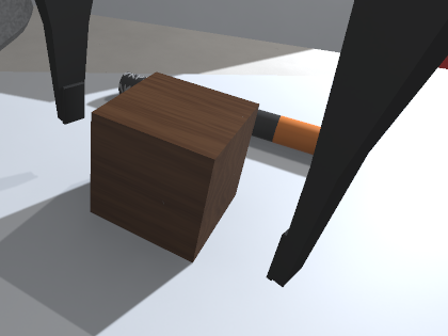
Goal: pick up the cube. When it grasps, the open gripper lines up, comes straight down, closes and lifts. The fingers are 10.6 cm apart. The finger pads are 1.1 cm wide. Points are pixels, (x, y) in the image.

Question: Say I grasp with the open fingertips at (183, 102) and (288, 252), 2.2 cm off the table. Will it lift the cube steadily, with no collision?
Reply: No.
